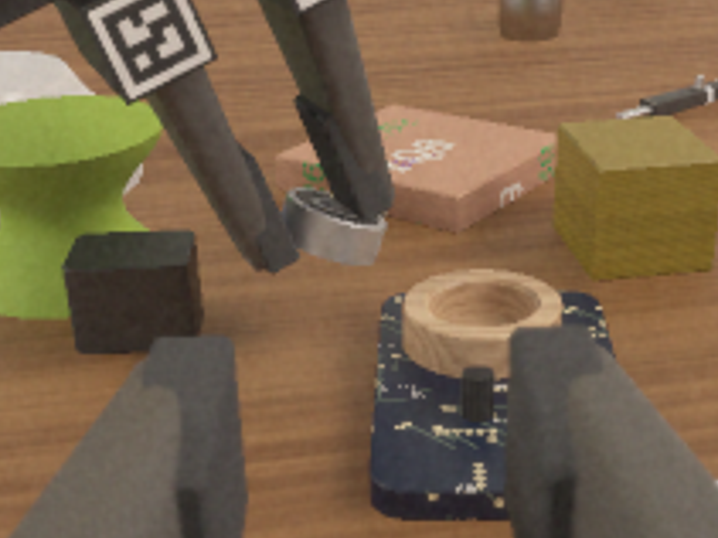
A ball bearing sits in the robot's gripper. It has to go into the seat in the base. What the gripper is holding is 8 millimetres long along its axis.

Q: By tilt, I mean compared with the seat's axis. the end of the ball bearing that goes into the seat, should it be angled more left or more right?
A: right
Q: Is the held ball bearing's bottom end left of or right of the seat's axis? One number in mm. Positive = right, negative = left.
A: -31.2
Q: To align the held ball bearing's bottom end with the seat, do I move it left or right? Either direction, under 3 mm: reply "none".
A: Right
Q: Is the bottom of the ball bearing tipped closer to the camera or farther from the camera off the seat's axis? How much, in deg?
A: Closer, 8.3 degrees
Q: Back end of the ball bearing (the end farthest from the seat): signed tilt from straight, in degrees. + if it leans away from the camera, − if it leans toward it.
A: 8.3°
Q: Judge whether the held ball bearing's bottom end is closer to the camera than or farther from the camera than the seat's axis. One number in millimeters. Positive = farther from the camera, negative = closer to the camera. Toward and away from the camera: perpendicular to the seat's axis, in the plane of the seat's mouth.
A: 6.0
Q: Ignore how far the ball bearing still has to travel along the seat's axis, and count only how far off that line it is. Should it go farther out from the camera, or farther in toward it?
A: Farther in toward the camera, 6.0 mm.
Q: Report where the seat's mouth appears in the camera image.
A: (482, 301)
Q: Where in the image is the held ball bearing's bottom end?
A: (325, 244)
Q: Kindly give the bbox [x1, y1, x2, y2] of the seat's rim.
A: [429, 279, 535, 324]
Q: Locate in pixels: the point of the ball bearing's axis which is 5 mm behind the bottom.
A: (333, 221)
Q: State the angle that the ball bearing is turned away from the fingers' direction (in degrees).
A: 41.2 degrees
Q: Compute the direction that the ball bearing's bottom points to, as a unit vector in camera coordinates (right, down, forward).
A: [-0.32, 0.88, 0.36]
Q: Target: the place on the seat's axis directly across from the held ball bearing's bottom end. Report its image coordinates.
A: (482, 253)
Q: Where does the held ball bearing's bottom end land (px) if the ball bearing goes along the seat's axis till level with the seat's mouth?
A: (328, 291)
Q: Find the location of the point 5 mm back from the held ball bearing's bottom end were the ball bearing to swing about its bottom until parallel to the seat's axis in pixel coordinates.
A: (324, 221)
